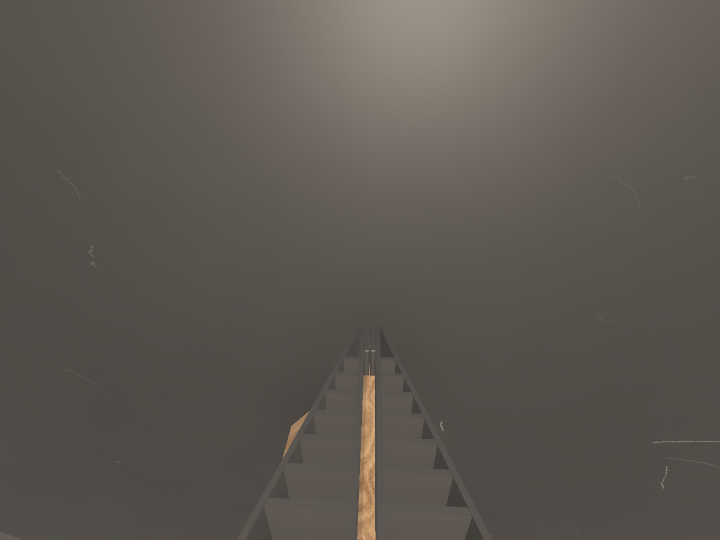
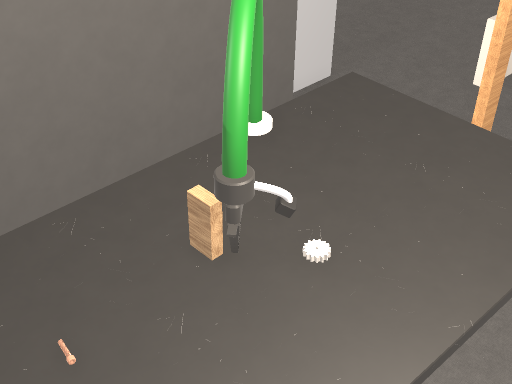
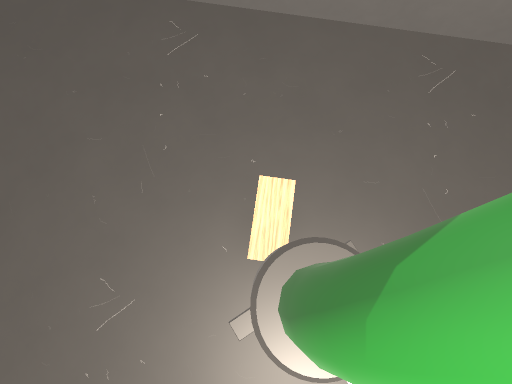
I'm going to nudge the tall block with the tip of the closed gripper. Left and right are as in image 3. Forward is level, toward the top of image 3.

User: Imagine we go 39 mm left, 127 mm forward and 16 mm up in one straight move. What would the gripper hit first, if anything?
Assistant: The tall block
